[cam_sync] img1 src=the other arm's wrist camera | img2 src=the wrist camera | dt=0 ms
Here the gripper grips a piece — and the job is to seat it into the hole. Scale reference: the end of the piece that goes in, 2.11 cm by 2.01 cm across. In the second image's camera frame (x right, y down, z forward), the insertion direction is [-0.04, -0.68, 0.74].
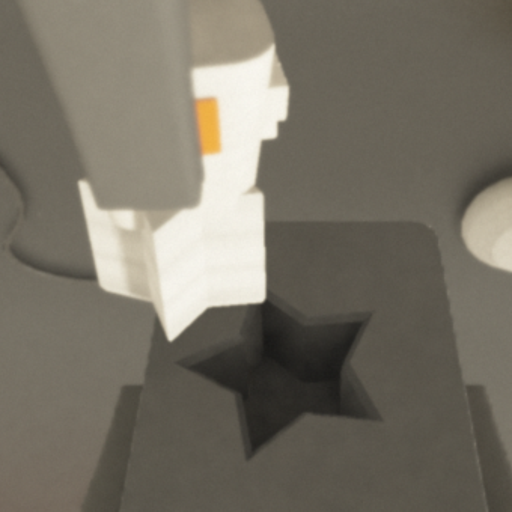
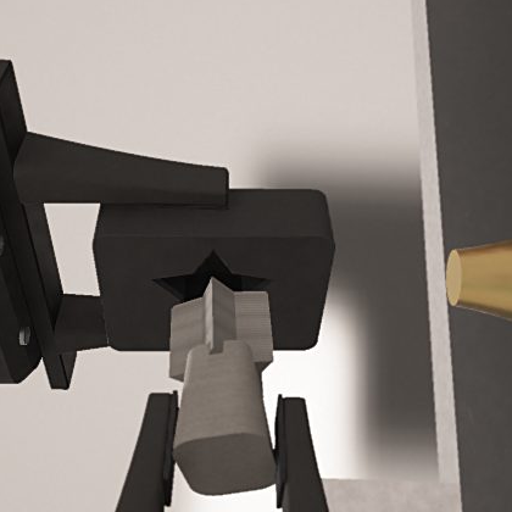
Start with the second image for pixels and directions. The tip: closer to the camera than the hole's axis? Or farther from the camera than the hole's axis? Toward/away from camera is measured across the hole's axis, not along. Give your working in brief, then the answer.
The second image: tip at (222, 307), hole at (213, 293)
The first image: tip at (188, 277), hole at (287, 362)
Let g be the gap along the axis, d the offset away from the second image's camera, and s the offset to the right in the second image
s ≈ 2.1 mm
In the second image it looks 3.2 mm out along the axis: 0.75 g + 0.66 d - 0.01 s = 3.2
In the first image it looks -12.6 mm across the axis (right is positive): 1.0 d + 0.02 s = -12.6
Solving: g = 15.4 mm, d = -12.6 mm
Answer: Closer
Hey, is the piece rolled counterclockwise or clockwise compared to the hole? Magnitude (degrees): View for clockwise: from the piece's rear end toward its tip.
Counterclockwise, 13°
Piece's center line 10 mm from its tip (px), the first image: (182, 220)
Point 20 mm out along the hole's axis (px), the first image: (285, 263)
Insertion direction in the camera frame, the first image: [0.00, 0.78, 0.63]
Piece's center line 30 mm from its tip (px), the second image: (226, 433)
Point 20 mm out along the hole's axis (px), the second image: (212, 359)
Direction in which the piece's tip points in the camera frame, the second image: [-0.07, -0.68, 0.73]
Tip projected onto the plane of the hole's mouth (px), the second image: (222, 257)
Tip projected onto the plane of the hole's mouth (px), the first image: (198, 350)
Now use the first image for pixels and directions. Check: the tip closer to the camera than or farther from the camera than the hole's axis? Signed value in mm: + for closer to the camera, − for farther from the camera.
-3.5
